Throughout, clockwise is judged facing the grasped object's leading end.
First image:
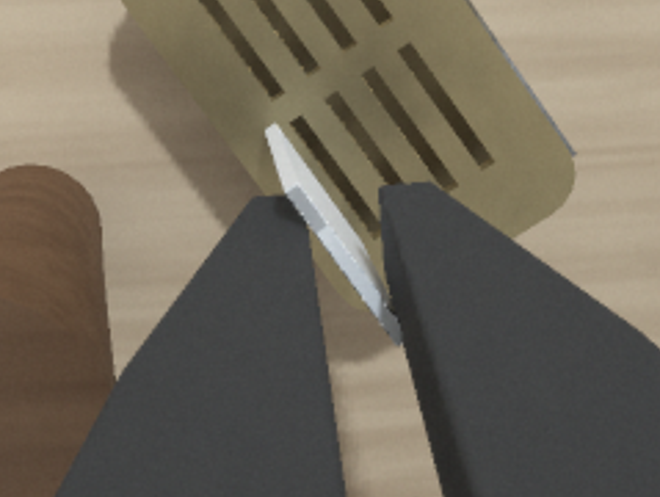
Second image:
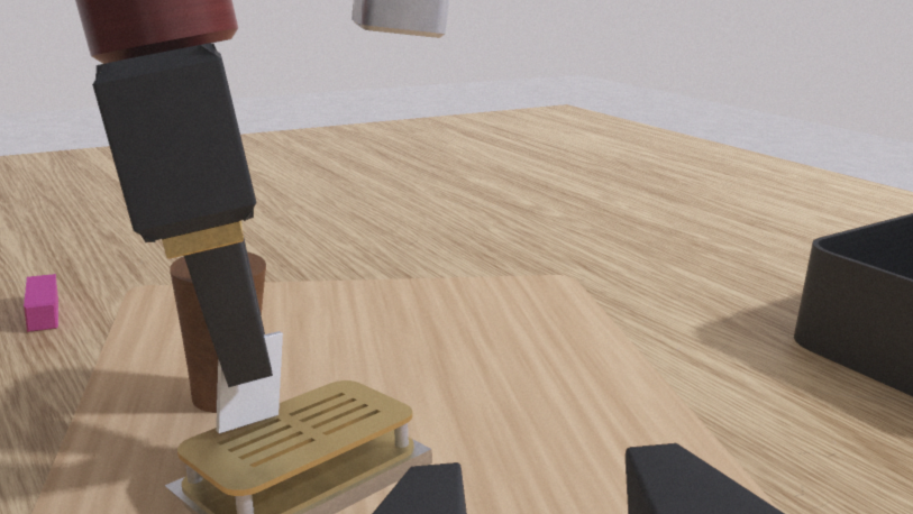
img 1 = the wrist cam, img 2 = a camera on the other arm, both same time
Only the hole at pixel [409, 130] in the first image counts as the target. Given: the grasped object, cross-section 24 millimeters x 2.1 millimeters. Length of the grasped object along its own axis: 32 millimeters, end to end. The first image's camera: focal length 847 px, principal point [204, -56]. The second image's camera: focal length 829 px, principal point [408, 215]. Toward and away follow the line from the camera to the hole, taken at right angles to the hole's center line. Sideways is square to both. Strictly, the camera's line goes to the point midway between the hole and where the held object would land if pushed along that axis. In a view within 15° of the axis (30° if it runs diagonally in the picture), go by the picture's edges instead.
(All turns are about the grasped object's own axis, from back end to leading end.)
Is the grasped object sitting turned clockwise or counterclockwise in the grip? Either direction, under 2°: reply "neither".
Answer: clockwise
